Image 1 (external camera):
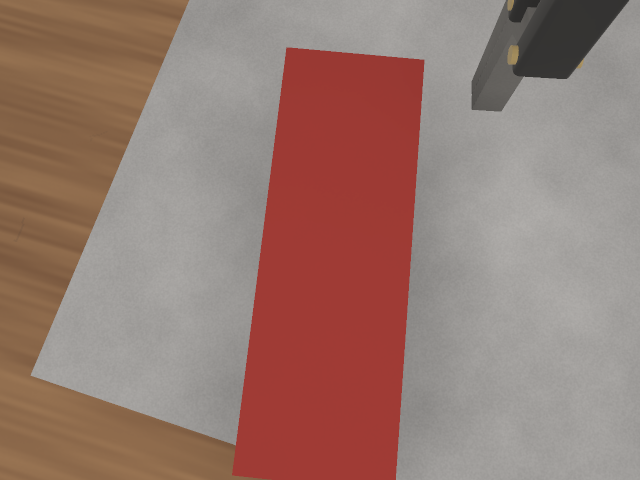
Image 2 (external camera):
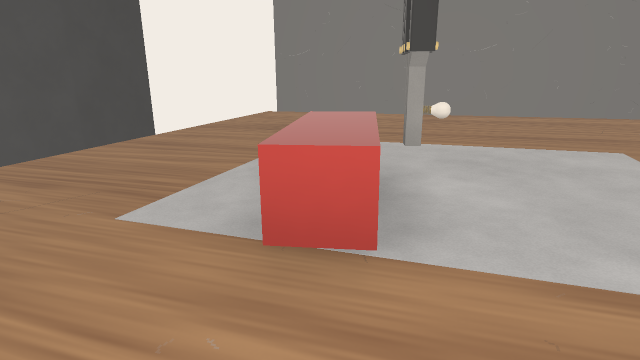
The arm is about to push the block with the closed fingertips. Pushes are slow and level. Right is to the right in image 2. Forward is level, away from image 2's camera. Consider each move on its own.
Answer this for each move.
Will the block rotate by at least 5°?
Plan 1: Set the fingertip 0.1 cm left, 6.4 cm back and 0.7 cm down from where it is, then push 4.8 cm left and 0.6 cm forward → No
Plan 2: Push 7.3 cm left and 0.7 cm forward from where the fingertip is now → Yes
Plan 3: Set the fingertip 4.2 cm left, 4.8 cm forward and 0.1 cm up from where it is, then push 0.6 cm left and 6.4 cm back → No
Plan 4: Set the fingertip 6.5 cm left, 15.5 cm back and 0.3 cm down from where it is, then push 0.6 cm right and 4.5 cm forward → No
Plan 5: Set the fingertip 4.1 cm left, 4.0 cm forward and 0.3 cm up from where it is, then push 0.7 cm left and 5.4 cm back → No
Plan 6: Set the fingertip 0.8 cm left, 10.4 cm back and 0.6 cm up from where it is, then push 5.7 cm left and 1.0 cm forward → Yes
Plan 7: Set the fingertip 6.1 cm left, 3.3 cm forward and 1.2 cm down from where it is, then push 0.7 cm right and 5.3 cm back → No
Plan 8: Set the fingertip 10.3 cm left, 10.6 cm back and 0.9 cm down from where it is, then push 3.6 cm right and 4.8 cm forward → No
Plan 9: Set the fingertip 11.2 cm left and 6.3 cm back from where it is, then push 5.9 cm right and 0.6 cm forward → No
